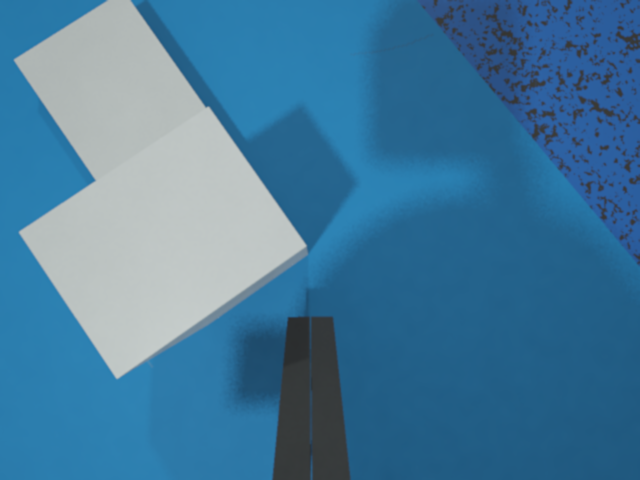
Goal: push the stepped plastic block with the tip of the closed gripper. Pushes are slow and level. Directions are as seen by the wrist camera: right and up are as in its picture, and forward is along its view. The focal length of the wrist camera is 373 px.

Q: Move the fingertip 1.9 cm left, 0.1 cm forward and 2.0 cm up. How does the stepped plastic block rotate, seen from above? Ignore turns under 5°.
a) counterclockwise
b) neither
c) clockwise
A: b
